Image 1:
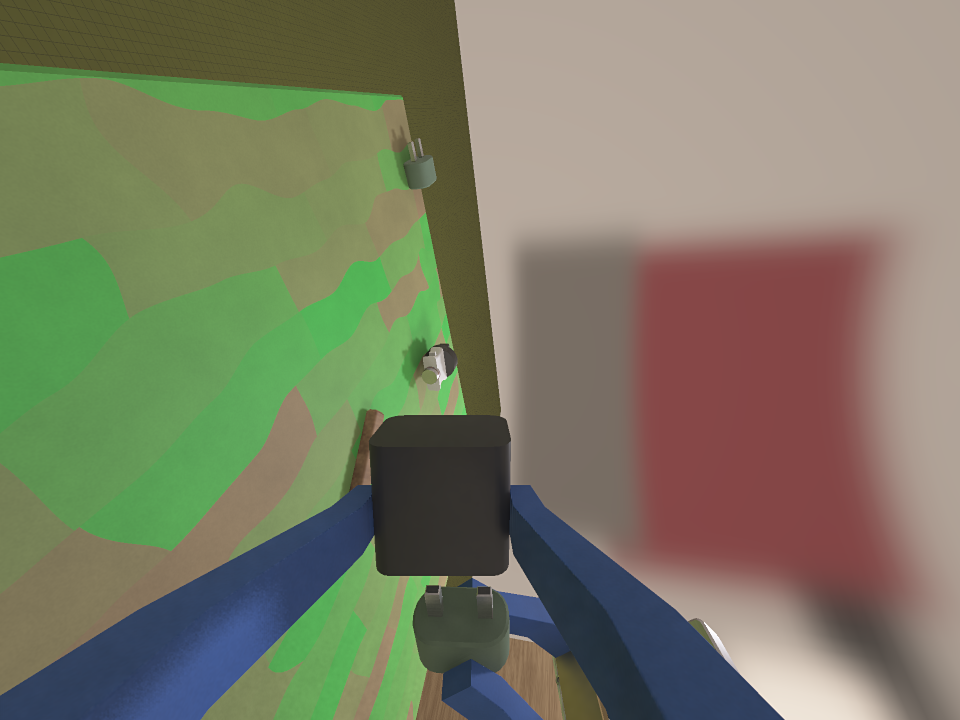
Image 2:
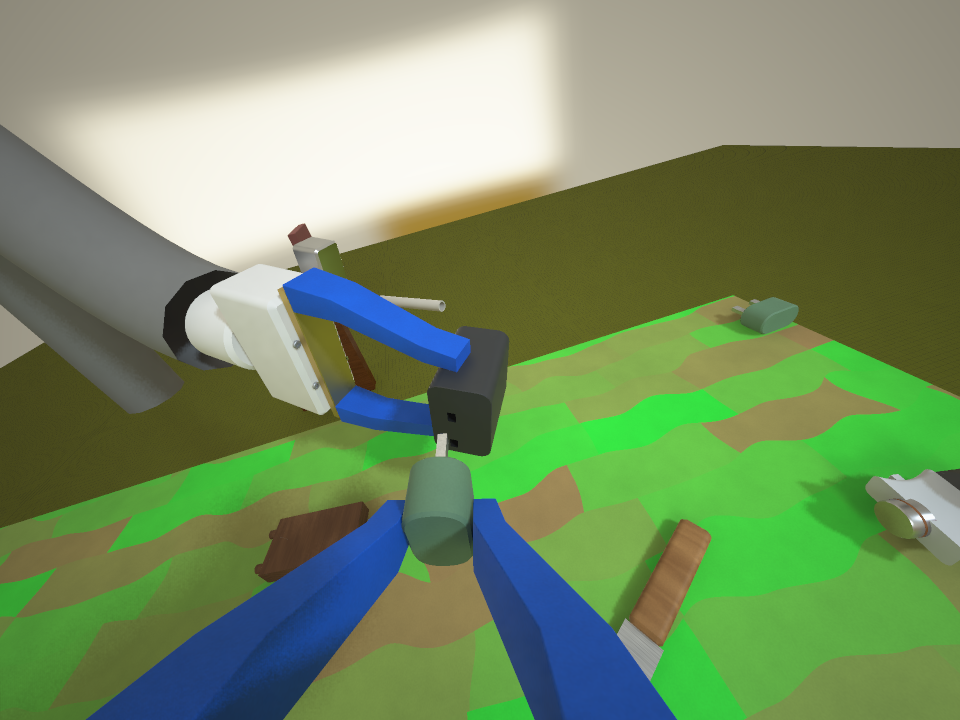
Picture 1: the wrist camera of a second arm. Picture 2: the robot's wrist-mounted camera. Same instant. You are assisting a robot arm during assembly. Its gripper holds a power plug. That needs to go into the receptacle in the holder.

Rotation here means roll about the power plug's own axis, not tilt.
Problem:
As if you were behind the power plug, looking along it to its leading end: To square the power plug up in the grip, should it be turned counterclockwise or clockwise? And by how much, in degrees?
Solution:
clockwise, 4°
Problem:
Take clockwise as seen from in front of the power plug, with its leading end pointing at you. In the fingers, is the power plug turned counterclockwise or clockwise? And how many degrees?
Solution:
clockwise, 4°
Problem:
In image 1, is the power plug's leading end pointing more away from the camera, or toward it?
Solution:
toward
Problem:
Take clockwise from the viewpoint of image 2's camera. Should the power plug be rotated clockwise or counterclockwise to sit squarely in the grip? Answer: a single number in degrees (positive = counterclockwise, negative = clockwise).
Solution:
-4
